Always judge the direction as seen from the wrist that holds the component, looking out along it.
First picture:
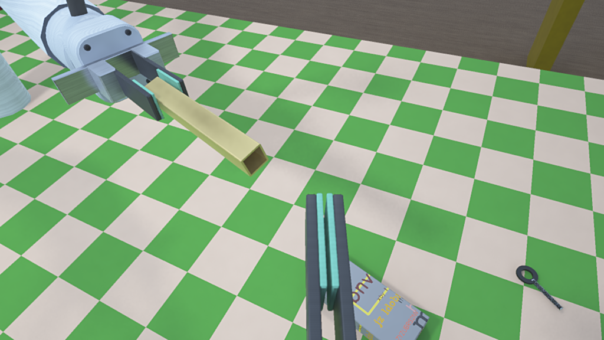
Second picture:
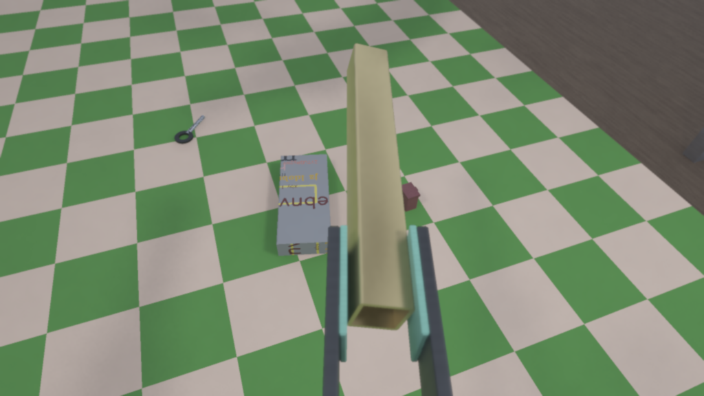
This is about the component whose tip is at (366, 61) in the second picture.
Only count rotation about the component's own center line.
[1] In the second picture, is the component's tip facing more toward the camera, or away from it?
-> away
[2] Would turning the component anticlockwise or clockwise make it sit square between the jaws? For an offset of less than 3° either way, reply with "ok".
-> anticlockwise
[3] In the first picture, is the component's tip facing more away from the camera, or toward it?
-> toward
